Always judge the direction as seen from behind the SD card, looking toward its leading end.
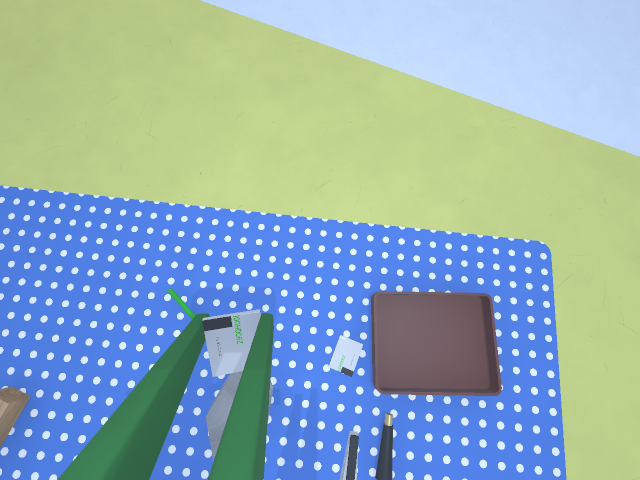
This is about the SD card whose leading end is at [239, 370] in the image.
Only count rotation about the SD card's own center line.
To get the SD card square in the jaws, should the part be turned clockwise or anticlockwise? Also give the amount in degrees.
Clockwise, 14°

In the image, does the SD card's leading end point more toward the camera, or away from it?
Away

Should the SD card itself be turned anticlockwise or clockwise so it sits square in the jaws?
Clockwise
